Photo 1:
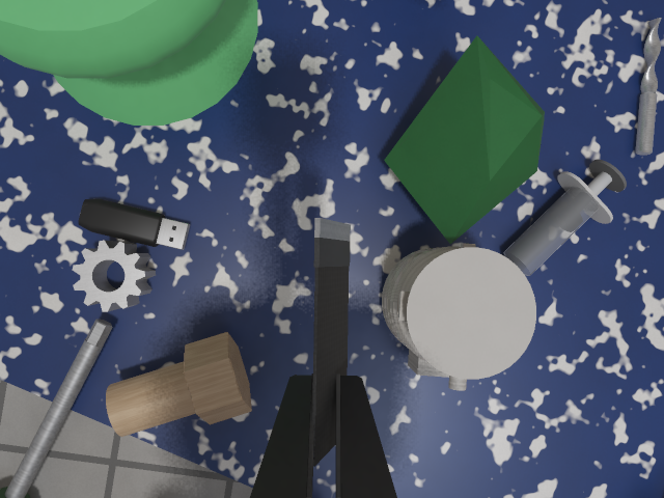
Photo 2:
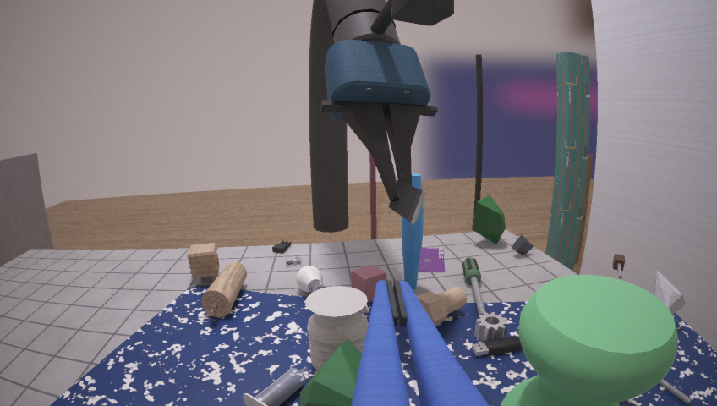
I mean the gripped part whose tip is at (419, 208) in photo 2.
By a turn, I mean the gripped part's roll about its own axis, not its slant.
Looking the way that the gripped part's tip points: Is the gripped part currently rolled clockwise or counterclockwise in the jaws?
counterclockwise
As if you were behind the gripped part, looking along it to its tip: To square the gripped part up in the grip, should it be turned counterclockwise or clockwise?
clockwise
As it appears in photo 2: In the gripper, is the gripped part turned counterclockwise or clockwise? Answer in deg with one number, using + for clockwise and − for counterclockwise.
18
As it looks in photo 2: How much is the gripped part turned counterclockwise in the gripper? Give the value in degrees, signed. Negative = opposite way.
-18
